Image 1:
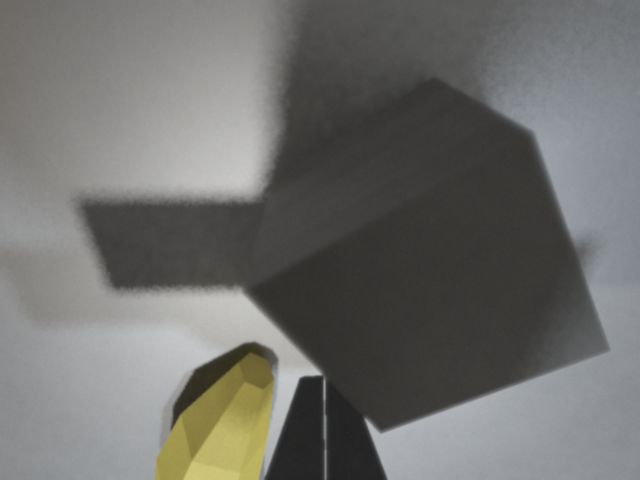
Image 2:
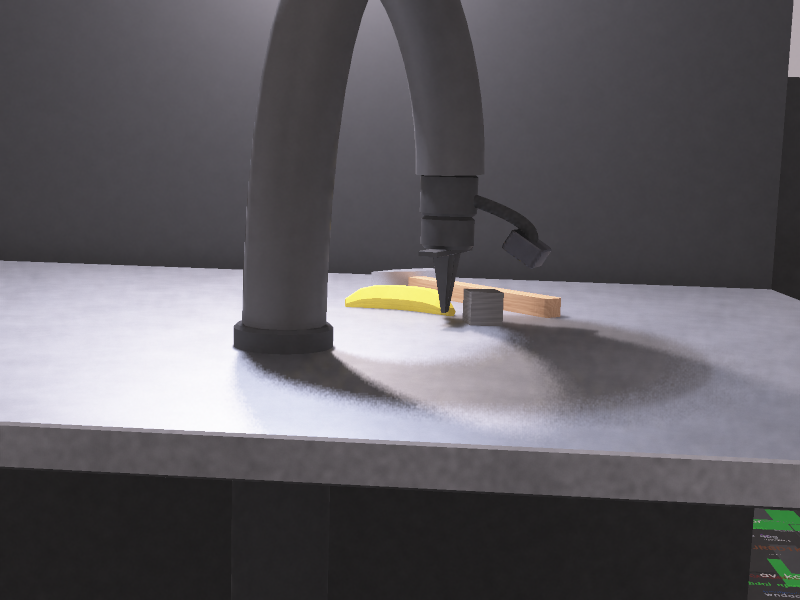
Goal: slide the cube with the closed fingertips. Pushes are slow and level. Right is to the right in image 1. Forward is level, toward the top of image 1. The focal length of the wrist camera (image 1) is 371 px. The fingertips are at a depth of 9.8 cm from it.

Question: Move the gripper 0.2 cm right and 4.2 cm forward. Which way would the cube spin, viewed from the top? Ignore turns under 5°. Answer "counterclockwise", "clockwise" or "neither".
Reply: clockwise

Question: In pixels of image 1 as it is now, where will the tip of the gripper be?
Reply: [334, 243]

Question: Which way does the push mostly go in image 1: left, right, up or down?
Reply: up

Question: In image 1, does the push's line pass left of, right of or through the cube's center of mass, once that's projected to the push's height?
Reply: Left of it
